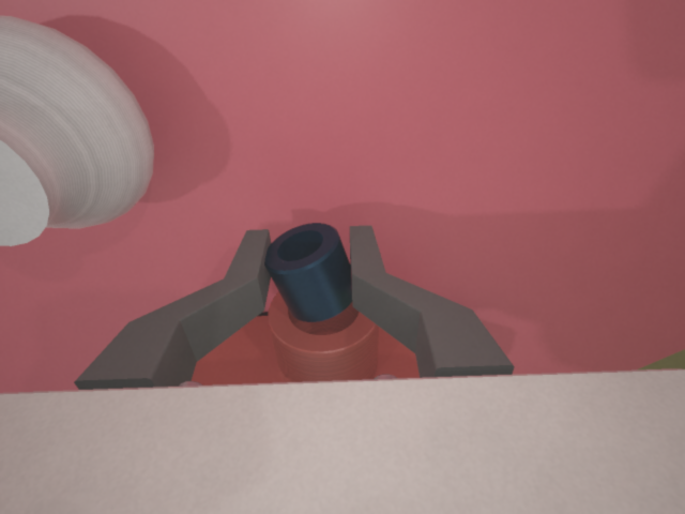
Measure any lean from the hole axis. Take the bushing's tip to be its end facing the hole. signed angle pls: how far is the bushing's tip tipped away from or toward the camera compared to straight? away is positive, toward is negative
-2.2°

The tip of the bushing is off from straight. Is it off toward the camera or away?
toward

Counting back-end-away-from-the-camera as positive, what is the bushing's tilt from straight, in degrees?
2.2 degrees

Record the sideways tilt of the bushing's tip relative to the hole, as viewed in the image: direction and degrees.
Right, 14.7°
